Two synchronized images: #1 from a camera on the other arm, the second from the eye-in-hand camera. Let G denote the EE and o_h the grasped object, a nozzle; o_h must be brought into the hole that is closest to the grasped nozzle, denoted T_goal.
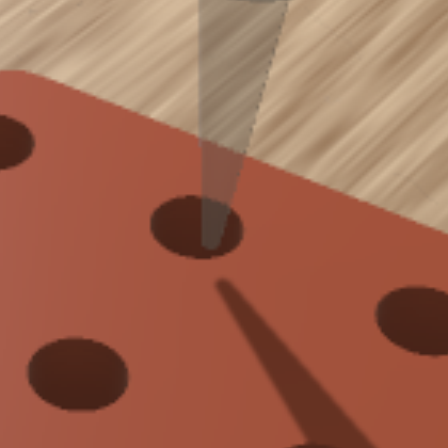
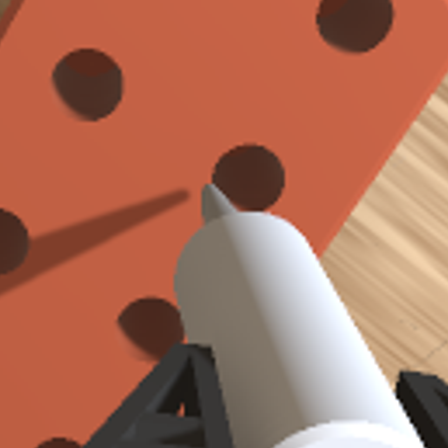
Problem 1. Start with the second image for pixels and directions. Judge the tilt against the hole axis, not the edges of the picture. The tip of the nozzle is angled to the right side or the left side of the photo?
It is angled to the left side.
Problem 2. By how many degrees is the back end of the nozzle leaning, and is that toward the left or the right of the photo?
3°, toward the right.
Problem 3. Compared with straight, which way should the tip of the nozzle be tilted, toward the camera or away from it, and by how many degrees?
Away from the camera, 2°
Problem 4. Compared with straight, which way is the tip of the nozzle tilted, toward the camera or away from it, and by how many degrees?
Toward the camera, 2°
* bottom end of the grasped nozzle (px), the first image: [210, 243]
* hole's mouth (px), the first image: [196, 226]
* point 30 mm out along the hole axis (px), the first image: [217, 38]
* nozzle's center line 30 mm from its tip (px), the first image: [237, 43]
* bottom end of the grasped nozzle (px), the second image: [209, 190]
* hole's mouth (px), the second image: [248, 179]
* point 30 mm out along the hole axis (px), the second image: [266, 232]
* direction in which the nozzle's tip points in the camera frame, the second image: [0.00, -0.35, 0.94]
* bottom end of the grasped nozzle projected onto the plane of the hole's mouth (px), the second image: [207, 185]
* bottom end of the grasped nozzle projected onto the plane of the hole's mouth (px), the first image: [208, 262]
